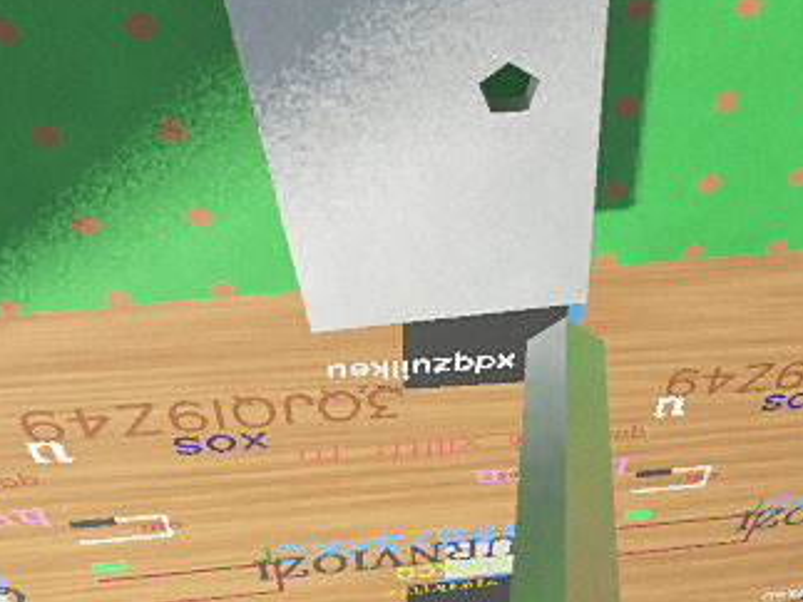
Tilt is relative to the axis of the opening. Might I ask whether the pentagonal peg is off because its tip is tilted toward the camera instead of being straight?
No
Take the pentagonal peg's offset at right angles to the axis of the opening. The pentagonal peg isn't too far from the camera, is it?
No, it isn't.
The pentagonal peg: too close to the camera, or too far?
Too close
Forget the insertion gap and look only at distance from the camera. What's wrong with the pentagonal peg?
Too close to the camera.
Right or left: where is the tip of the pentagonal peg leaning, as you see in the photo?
right
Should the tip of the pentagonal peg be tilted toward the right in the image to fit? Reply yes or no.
no
